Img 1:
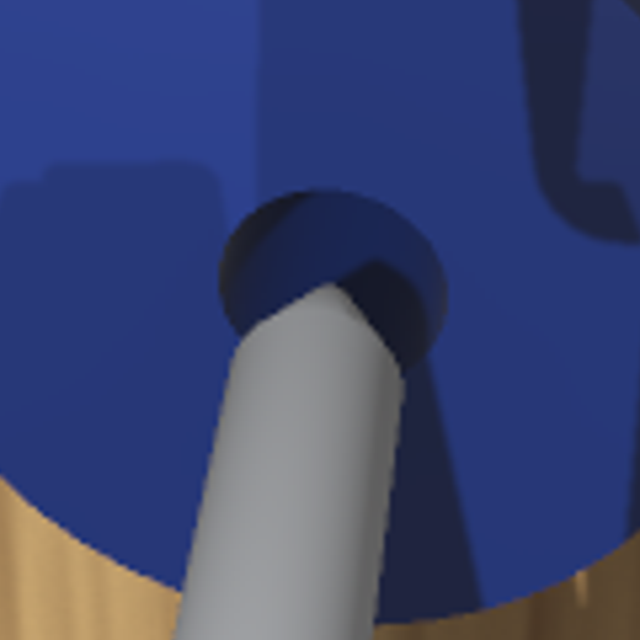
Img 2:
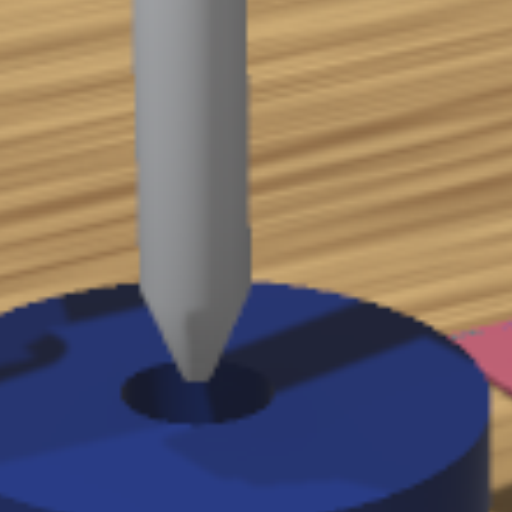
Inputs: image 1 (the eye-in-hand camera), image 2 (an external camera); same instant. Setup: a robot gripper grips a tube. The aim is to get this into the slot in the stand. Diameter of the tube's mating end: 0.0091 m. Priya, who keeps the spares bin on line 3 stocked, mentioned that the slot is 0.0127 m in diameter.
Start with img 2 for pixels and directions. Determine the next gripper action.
It's lined up and straight, so push it straight in.
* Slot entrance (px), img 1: (333, 291)
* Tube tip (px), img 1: (330, 303)
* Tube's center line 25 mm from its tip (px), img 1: (284, 576)
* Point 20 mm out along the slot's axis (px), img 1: (296, 500)
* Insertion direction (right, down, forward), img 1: [-0.05, -0.66, 0.75]
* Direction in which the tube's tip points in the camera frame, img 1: [-0.05, -0.66, 0.75]
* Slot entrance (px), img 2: (197, 391)
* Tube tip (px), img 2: (197, 376)
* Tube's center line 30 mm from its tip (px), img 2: (189, 33)
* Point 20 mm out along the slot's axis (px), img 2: (193, 166)
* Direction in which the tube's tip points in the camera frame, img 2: [0.06, 0.93, 0.36]
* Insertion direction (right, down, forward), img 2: [0.06, 0.93, 0.36]
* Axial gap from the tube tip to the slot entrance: 1.4 mm
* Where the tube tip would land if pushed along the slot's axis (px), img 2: (197, 392)
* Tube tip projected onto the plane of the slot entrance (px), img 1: (332, 290)
